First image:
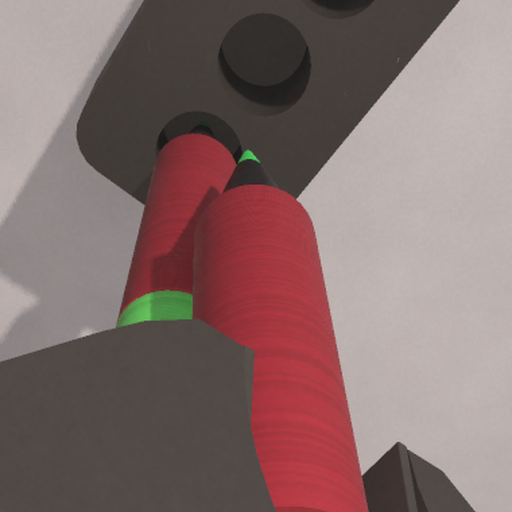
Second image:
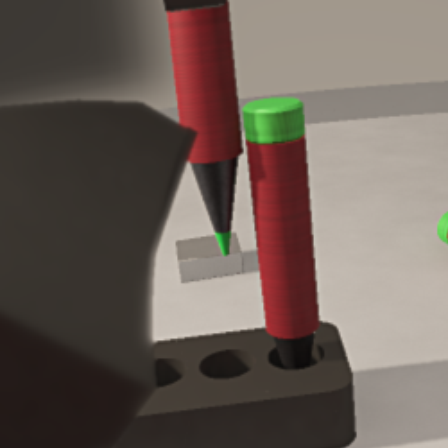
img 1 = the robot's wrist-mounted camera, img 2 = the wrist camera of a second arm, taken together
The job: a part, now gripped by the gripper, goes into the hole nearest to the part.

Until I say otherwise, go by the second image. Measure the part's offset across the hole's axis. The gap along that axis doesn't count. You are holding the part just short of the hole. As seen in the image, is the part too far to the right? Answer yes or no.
Yes

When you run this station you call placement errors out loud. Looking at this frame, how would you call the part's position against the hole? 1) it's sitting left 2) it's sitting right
2

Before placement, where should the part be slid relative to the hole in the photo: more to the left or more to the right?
It should be slid more to the left.

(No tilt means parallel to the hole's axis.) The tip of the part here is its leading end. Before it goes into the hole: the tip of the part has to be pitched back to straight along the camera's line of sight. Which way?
Away from the lens

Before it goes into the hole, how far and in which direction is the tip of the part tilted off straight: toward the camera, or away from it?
3° toward the camera
